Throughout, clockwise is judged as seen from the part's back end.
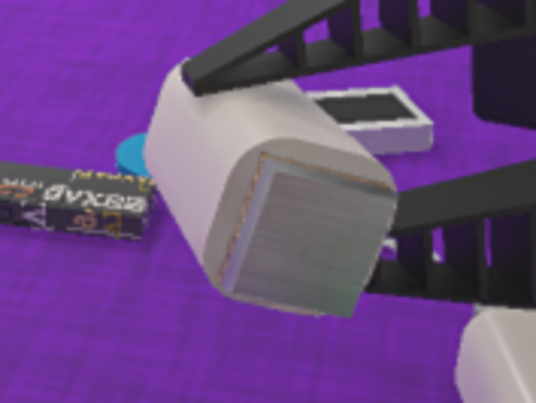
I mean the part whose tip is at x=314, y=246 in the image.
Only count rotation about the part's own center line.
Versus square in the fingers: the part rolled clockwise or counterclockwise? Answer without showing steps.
counterclockwise
